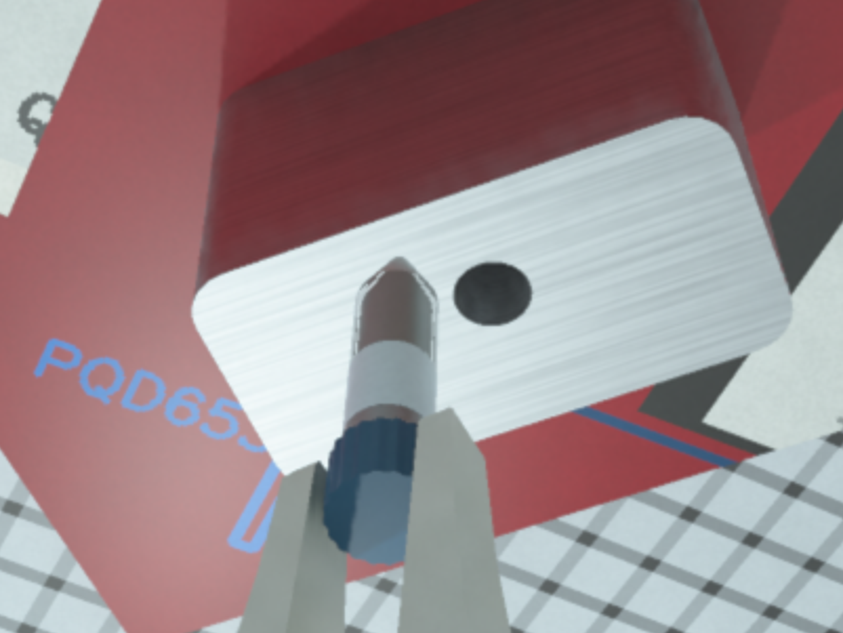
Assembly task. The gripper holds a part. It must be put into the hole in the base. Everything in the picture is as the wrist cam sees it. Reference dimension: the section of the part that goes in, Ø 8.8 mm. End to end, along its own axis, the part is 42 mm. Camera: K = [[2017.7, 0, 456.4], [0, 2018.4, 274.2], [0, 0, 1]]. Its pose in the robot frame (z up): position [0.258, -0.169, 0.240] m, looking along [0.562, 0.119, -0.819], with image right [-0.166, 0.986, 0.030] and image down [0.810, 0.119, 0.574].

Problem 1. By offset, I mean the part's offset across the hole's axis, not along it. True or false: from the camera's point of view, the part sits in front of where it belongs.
True
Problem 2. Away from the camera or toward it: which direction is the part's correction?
Away from the camera.
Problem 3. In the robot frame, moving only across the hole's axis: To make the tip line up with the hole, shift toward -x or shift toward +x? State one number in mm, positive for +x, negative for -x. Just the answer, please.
12.9
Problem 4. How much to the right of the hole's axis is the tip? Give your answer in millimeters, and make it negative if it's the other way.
-10.3
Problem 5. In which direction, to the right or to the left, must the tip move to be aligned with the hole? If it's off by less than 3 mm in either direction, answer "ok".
Right
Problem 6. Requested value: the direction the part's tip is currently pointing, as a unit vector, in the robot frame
[0.03, 0.05, -1.00]
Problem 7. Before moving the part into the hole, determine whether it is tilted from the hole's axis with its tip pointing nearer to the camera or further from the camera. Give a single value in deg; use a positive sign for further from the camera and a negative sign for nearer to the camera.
2
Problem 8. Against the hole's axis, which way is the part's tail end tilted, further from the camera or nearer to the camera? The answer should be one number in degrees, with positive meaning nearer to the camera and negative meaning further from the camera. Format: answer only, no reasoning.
2
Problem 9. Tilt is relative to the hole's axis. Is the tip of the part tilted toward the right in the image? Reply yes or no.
yes
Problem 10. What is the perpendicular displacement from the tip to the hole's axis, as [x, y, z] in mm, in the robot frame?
[12.9, 13.1, 0.0]
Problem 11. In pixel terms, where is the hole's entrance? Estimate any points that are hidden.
[492, 294]
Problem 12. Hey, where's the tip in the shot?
[399, 264]
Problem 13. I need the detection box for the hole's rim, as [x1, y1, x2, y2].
[452, 261, 532, 326]
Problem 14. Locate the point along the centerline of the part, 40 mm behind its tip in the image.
[384, 501]
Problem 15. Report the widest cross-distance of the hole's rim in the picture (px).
80 px
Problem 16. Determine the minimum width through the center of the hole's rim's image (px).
64 px
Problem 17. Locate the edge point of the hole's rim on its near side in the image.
[491, 261]
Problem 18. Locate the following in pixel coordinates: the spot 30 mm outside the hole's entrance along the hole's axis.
[505, 459]
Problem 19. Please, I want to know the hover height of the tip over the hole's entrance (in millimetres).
15.1 mm
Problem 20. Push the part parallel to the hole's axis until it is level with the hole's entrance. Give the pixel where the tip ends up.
[398, 189]
